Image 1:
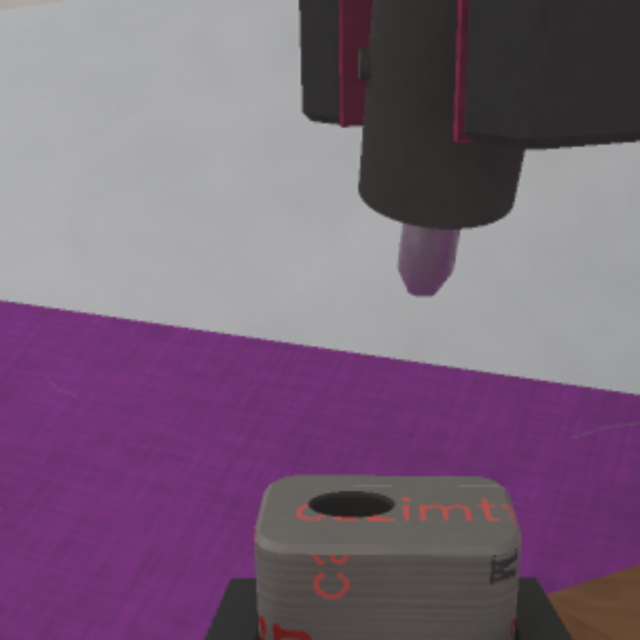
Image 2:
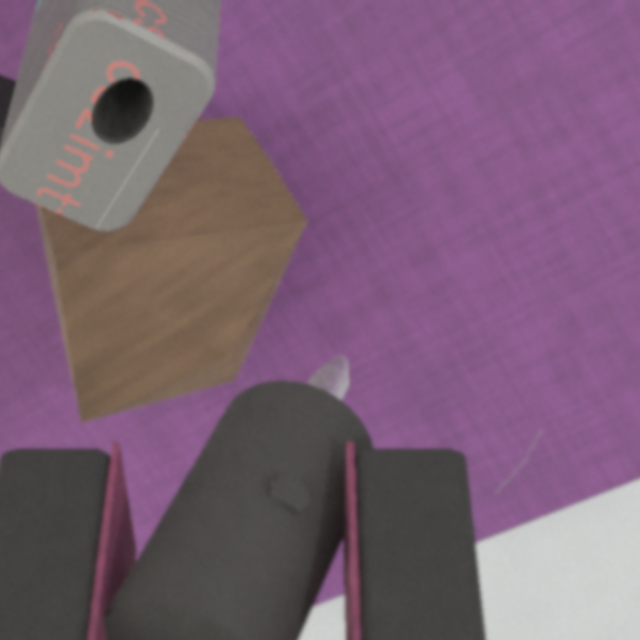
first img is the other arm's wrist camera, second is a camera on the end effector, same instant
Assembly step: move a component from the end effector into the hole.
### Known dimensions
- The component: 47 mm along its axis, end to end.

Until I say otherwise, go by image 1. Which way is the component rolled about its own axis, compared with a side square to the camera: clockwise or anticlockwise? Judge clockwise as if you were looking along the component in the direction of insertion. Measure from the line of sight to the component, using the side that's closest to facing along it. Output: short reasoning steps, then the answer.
Across its tip, its midline runs from (408,291) to (435,292)
Square to the camera, that would run from (408,290) to (435,294)
So it's rolled about 10° anticlockwise
So: Anticlockwise

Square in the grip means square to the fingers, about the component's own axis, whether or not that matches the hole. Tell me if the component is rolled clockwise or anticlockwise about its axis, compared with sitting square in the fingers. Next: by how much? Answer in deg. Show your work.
Across its tip, its midline runs from (408,291) to (435,292)
Square in the fingers, that would run from (410,295) to (433,289)
So it's rolled about 28° clockwise
So: Clockwise, 28 degrees

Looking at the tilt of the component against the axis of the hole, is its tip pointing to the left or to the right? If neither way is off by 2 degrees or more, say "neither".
Left

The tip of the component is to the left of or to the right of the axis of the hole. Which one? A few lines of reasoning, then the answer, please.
Tip at (422,292), hole at (351,504)
Gap along the axis ≈ 14.7 mm
Pushed straight in, it lands at (419,393)
Its miss has a component of 65.3 px to the right
Scale that way ≈ 7.96 px/mm
Offset = 65.3 / 7.96 = 8.2 mm
So: Right

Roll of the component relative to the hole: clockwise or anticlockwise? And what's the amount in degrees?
Anticlockwise, 4 degrees

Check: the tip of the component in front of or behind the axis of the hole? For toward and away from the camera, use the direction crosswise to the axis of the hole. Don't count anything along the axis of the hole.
Behind

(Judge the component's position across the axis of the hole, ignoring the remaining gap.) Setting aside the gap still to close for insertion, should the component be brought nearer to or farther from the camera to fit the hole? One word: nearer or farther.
nearer

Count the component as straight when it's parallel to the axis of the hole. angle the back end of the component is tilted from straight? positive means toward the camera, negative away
+19°

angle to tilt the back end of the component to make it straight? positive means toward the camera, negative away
-19°
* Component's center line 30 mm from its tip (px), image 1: (453,71)
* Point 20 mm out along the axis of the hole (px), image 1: (350,326)
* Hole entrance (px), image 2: (122,111)
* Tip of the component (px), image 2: (337,366)
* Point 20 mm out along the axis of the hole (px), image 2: (103,229)
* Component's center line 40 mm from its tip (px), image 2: (208,617)
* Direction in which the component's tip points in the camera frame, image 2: [0.33, -0.64, 0.70]
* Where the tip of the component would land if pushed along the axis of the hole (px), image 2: (335,281)

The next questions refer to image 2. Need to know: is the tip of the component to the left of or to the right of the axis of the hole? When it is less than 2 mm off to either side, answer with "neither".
Right

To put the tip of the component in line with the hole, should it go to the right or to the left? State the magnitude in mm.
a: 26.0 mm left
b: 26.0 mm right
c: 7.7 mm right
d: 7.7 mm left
a
